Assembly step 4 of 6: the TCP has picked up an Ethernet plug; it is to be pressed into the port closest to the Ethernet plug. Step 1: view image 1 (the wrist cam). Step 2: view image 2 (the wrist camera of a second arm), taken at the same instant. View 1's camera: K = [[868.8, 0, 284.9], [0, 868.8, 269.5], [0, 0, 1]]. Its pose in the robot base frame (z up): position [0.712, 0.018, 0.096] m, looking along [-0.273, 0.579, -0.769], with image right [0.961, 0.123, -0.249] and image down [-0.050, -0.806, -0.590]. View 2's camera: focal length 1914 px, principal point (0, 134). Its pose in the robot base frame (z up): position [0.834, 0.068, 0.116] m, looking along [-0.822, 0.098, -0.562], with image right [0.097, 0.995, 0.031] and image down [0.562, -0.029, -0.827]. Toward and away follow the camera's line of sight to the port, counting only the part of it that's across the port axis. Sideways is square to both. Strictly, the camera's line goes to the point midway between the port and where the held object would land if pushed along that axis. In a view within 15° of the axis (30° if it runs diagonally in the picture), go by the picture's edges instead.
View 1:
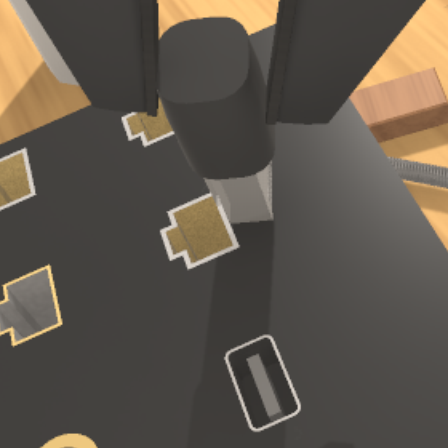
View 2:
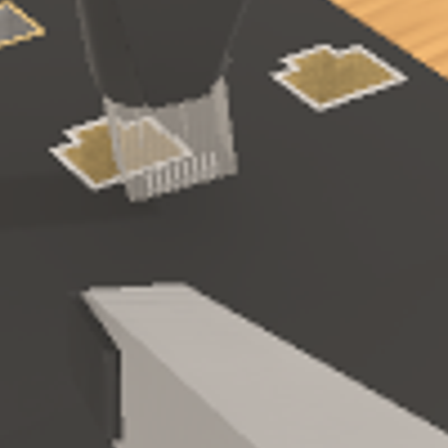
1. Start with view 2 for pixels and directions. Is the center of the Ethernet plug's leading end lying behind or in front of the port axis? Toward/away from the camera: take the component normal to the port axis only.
In front

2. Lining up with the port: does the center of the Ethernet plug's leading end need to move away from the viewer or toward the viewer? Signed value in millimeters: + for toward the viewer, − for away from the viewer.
-7.8

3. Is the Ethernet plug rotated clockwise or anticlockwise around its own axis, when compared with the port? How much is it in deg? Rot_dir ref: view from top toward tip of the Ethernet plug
21° clockwise

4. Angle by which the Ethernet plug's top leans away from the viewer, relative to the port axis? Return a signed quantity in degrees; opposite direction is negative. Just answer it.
-10

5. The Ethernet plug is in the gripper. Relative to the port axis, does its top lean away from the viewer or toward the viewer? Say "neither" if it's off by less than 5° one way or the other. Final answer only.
Toward

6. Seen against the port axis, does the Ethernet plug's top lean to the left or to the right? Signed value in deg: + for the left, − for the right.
11

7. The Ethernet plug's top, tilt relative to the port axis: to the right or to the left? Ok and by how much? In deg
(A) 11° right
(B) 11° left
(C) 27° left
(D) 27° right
B

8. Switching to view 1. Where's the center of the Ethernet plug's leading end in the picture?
(251, 189)

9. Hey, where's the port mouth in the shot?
(202, 228)

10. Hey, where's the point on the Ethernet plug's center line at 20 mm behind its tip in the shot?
(224, 119)

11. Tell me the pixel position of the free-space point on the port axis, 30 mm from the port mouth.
(130, 89)

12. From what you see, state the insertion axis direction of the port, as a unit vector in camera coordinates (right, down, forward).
[0.25, 0.59, 0.77]

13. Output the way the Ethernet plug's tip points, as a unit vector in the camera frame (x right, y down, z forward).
[0.15, 0.40, 0.90]

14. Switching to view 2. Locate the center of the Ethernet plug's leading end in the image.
(175, 168)

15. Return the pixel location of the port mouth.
(122, 152)

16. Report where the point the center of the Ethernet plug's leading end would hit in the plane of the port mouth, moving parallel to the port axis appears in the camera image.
(172, 197)

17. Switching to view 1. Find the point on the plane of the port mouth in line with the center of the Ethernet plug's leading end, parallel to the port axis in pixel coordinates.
(258, 205)

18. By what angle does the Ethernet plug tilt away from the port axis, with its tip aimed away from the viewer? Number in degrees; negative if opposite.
15
